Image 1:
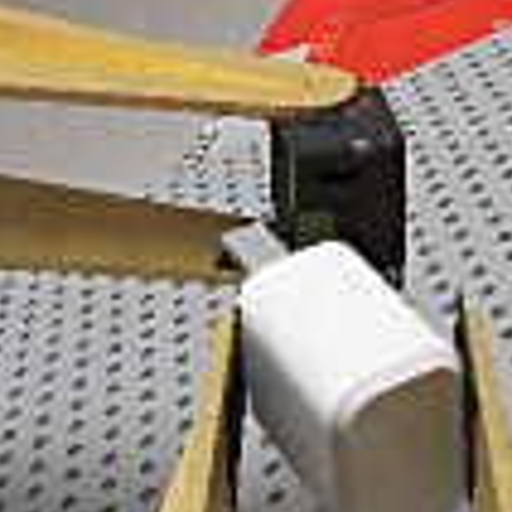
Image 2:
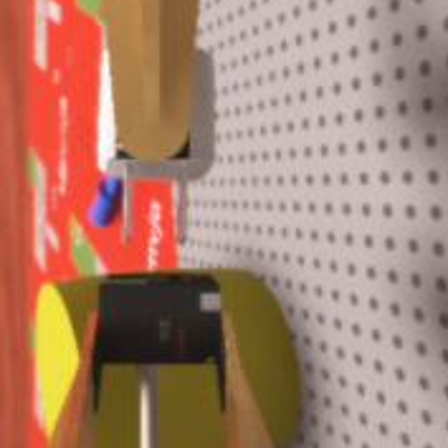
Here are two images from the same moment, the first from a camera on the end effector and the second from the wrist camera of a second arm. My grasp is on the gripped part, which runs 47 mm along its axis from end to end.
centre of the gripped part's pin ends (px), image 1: [245, 266]
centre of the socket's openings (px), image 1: [338, 213]
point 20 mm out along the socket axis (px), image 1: [365, 283]
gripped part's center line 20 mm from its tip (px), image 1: [307, 339]
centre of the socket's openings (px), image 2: [149, 277]
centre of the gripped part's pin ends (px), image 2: [154, 241]
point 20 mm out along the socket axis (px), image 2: [149, 197]
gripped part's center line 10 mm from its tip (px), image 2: [155, 199]
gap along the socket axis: 9.7 mm
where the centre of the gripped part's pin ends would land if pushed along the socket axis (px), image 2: [154, 284]
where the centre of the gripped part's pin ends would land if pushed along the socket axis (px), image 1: [237, 232]
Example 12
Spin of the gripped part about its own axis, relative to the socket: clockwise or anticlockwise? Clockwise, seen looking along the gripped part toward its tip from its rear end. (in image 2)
anticlockwise
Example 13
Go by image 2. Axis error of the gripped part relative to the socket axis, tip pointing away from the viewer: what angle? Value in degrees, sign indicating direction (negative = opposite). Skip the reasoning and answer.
-17
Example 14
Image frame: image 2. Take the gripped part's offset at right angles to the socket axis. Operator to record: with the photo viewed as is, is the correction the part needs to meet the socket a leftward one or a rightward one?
Leftward
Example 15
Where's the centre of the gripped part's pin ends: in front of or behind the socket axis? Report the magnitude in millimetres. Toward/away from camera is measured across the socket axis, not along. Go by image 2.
15.9 mm in front
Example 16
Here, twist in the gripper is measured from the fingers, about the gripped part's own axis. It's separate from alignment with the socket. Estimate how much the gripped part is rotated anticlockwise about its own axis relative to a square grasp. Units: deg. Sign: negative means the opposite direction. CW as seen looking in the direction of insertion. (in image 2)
5
